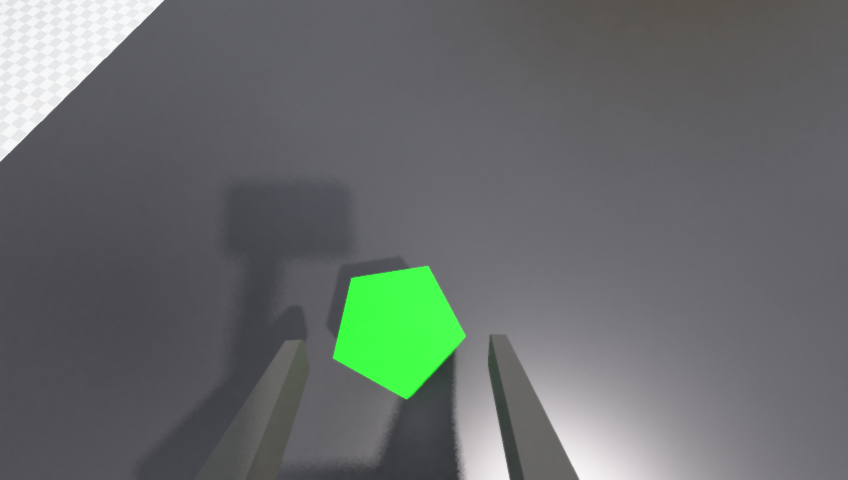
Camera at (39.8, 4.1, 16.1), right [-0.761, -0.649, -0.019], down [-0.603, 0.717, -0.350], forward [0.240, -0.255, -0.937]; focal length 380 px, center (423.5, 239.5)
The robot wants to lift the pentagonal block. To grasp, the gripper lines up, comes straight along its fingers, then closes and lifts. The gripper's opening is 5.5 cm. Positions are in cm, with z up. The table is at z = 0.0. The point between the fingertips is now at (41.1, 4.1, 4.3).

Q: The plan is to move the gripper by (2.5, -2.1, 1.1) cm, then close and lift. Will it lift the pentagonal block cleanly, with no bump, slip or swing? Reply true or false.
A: false

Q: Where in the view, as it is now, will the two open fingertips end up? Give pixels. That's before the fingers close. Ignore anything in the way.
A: (287, 240) and (468, 234)

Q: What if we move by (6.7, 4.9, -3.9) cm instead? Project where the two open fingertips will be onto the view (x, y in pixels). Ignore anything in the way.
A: (134, 344) and (268, 341)

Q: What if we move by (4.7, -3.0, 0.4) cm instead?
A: (272, 190) and (433, 185)
